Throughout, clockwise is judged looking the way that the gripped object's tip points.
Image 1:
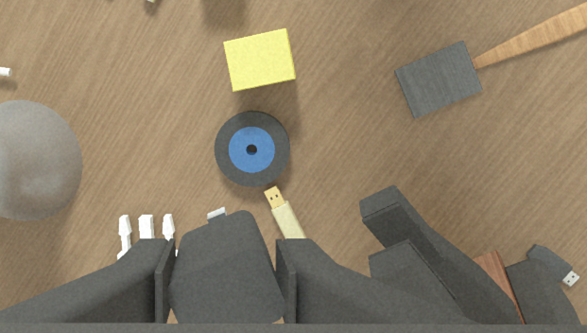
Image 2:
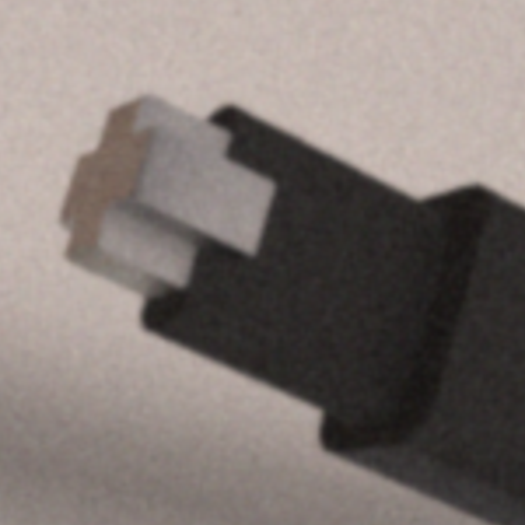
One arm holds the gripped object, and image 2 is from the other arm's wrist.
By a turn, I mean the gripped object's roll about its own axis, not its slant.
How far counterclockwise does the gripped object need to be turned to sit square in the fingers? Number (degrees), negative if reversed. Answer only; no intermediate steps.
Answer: -23

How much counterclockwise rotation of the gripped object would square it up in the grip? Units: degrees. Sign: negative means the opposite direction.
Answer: -23
